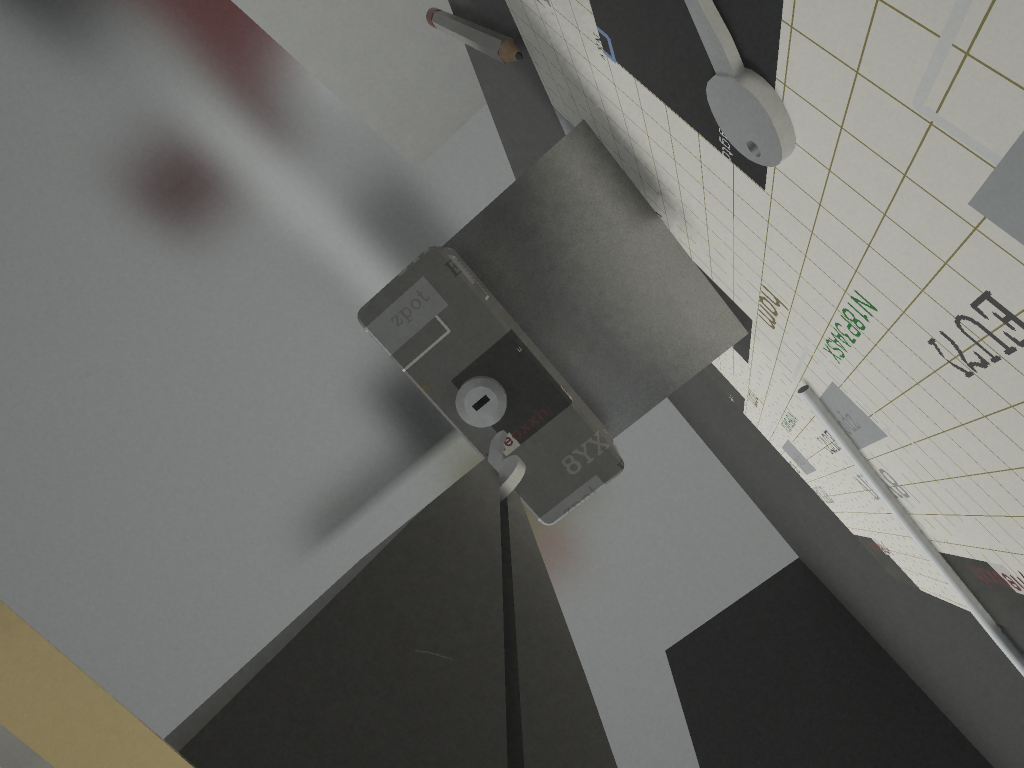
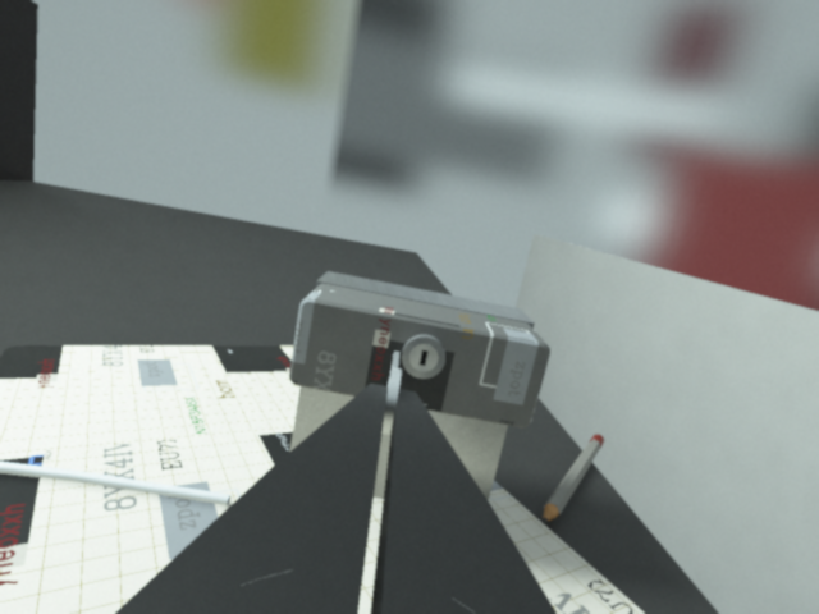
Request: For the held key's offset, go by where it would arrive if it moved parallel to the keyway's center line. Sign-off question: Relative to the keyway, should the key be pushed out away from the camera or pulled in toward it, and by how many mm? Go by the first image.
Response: In toward the camera, 8.0 mm
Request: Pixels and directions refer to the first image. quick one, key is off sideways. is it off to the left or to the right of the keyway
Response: to the right
